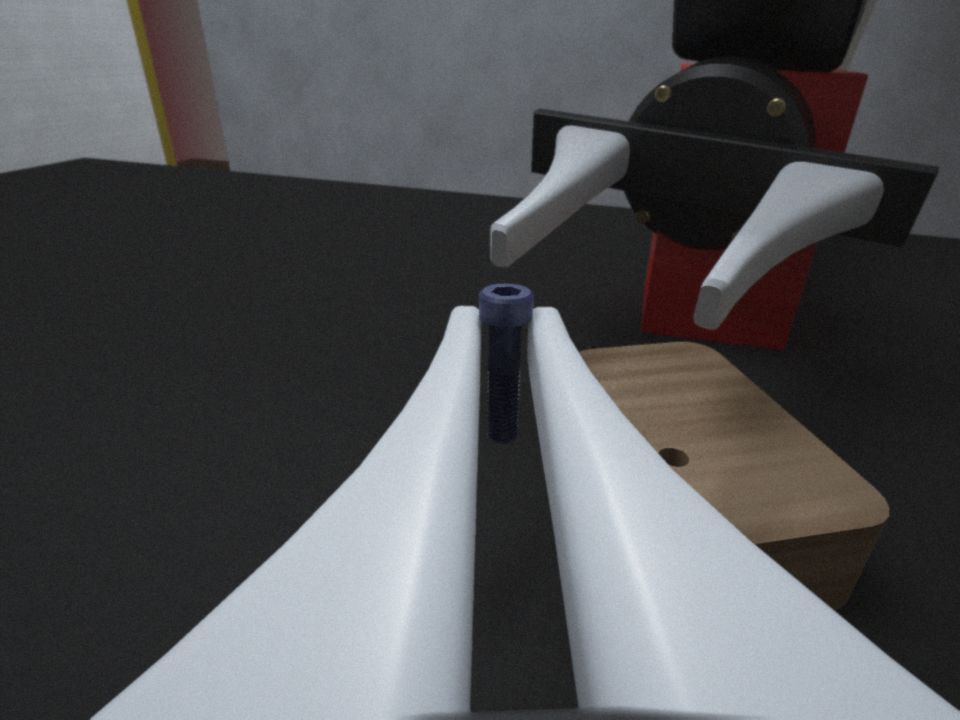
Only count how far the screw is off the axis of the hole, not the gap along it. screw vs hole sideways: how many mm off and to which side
34.2 mm, left
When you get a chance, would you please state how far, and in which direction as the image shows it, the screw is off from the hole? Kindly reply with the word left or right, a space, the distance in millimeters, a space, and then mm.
left 34.2 mm
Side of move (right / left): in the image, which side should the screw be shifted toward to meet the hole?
Right
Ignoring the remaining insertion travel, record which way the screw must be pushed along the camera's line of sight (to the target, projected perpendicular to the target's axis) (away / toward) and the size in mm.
Away, 17.7 mm
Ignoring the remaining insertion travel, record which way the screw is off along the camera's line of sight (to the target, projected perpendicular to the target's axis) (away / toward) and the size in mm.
Toward, 17.7 mm
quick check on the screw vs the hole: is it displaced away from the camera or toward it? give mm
toward the camera, 17.7 mm
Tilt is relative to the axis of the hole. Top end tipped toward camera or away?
away
